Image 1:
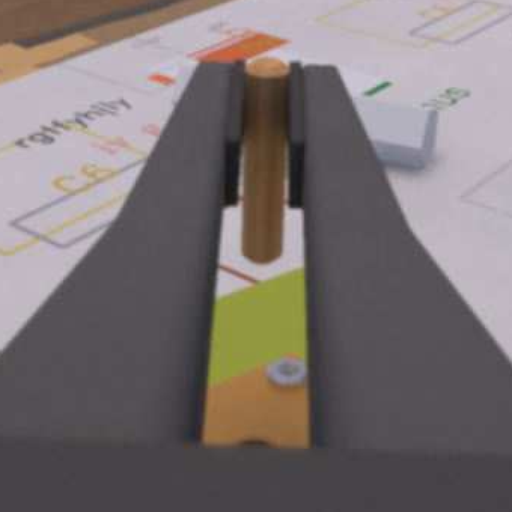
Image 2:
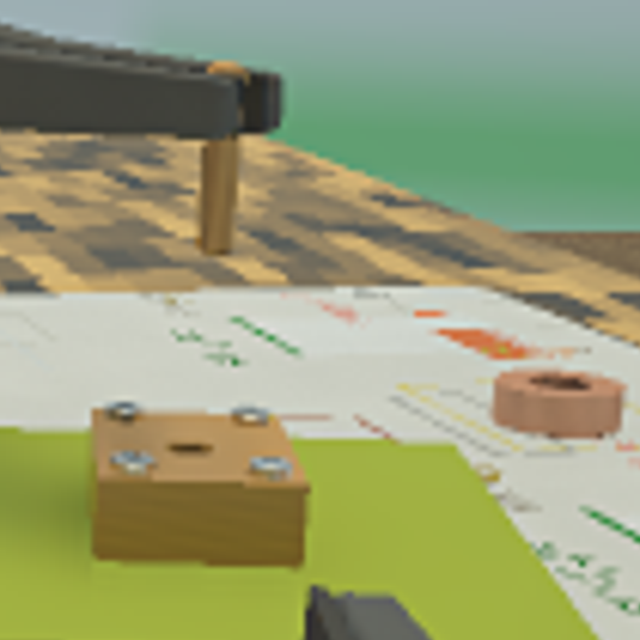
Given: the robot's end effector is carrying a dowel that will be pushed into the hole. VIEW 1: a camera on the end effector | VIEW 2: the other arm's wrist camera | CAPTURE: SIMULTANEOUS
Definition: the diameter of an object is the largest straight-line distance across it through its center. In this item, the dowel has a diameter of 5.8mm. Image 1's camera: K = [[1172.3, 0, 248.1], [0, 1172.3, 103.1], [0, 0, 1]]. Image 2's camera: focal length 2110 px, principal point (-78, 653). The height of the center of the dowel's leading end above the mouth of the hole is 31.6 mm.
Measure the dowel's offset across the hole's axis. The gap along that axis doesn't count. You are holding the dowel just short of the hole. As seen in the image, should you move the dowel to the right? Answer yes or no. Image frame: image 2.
No
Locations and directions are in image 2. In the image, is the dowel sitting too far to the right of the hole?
Yes
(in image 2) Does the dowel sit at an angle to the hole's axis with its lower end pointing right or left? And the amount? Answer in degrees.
0°
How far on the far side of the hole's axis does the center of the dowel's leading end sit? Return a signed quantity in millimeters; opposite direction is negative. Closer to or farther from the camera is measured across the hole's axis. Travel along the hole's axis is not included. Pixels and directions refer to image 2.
-1.3
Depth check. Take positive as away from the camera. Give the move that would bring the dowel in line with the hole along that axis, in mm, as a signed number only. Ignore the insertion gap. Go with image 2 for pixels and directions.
+1.3
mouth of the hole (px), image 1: (254, 453)
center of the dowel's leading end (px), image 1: (261, 257)
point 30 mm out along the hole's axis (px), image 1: (260, 276)
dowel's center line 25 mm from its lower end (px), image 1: (266, 89)
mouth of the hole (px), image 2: (189, 447)
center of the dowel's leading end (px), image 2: (214, 254)
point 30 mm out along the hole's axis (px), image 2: (201, 262)
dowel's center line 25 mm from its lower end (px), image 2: (225, 89)
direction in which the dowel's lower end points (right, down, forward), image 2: [-0.02, 0.94, 0.35]
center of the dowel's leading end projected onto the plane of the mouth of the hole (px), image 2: (200, 450)
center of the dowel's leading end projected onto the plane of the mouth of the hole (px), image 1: (255, 443)
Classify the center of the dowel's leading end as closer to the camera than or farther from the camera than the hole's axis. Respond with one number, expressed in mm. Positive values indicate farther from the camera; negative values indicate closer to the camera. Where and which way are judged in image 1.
2.3
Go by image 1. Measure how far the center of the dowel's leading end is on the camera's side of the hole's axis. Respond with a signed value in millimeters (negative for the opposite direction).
-2.3
